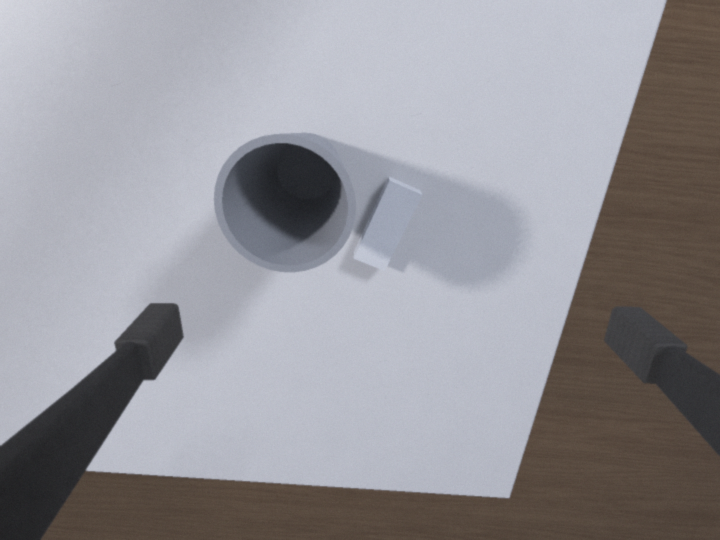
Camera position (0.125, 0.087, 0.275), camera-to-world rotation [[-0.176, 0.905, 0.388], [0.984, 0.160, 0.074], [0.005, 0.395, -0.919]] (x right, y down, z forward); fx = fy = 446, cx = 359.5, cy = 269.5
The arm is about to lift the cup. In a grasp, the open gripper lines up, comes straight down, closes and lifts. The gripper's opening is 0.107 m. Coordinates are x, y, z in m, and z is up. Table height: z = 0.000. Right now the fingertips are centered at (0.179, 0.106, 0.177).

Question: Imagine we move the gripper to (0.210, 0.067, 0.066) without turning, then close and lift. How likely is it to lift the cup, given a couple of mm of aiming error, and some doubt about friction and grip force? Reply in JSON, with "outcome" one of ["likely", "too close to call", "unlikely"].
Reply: {"outcome": "unlikely"}

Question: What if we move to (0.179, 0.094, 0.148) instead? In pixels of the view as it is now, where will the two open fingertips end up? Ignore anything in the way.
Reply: (175, 268) and (522, 271)

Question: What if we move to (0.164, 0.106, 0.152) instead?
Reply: (214, 230) and (583, 234)

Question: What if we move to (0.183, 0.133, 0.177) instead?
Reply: (288, 349) and (699, 352)

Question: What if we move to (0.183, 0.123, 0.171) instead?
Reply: (254, 331) and (651, 334)
